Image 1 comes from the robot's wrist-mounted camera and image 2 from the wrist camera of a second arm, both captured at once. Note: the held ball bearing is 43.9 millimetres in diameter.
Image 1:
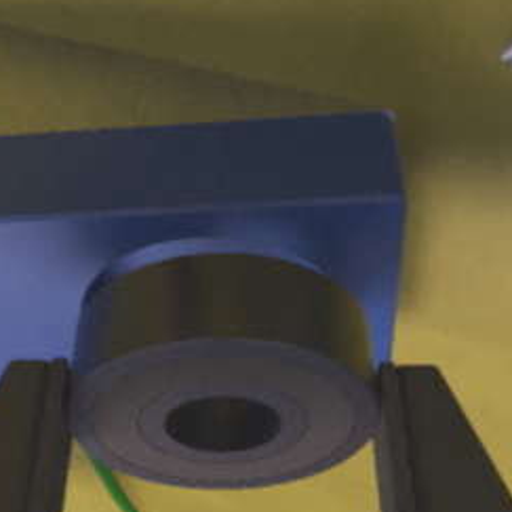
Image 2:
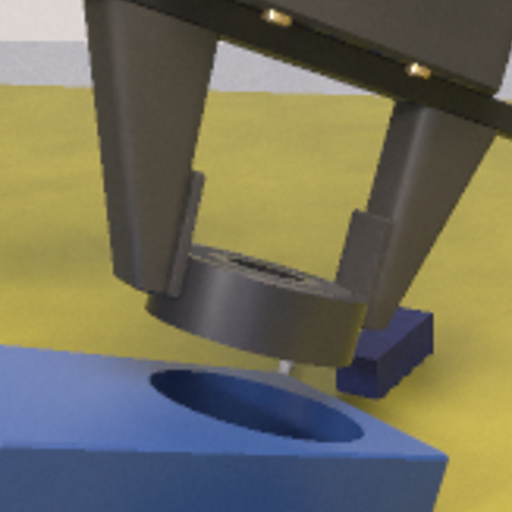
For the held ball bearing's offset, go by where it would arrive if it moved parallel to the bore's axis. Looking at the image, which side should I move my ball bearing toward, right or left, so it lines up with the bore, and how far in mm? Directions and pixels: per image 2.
Right, 5.1 mm

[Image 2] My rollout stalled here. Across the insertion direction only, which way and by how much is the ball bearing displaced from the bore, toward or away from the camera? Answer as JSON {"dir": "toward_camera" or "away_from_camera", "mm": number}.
{"dir": "away_from_camera", "mm": 10.2}

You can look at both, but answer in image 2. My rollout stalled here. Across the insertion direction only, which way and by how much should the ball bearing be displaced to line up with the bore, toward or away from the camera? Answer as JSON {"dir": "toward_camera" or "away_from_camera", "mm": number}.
{"dir": "toward_camera", "mm": 10.2}

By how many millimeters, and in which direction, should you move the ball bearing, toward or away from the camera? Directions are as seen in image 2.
10.2 mm toward the camera
